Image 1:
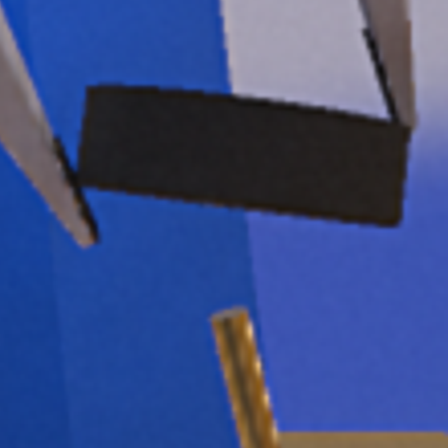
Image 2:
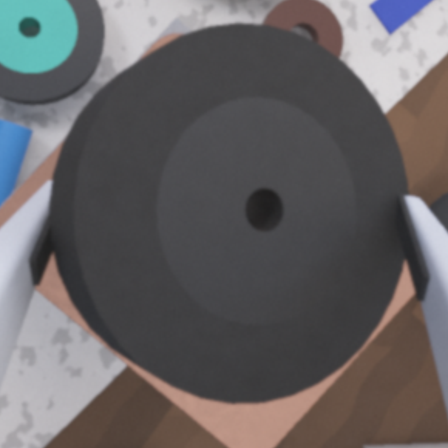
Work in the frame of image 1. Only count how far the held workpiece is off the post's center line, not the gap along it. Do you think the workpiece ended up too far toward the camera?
No
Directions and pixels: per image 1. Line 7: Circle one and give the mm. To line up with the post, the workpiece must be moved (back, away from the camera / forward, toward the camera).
Forward, toward the camera, 8.3 mm
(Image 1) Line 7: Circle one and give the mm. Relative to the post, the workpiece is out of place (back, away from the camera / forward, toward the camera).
Back, away from the camera, 8.3 mm
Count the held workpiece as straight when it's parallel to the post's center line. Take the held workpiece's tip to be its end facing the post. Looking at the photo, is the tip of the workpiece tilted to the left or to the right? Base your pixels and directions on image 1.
To the left.
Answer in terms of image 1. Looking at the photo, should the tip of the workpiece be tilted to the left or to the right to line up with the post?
To the right.
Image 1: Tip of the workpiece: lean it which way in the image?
Right
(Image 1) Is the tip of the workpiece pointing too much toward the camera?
Yes
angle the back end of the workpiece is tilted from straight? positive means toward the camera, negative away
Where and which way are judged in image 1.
-10°
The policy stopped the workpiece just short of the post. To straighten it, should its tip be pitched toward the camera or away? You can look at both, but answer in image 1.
Its tip should be pitched away from the camera.
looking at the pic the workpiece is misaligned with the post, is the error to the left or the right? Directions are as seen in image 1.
to the right
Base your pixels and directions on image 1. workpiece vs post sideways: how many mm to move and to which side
4.8 mm, left
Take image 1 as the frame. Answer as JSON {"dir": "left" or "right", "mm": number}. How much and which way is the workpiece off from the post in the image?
{"dir": "right", "mm": 4.8}
